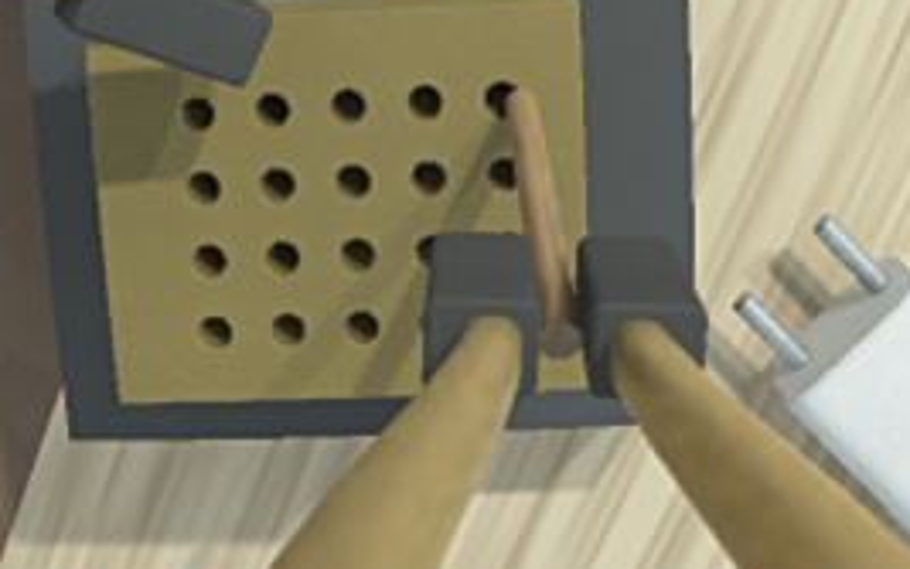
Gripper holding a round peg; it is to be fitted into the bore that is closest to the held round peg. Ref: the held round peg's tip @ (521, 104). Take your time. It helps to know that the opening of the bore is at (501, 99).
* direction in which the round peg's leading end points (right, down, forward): [0.03, -0.38, 0.92]
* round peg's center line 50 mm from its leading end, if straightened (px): (534, 181)
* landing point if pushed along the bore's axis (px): (521, 103)
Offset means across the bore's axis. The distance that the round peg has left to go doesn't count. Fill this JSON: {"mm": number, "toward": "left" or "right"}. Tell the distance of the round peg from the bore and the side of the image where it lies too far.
{"mm": 3, "toward": "right"}
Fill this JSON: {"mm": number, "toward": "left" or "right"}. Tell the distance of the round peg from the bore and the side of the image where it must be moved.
{"mm": 3, "toward": "left"}
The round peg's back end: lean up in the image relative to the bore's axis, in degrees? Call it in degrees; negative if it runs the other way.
-11
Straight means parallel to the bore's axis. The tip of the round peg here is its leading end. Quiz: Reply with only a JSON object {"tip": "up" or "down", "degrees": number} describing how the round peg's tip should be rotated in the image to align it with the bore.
{"tip": "down", "degrees": 11}
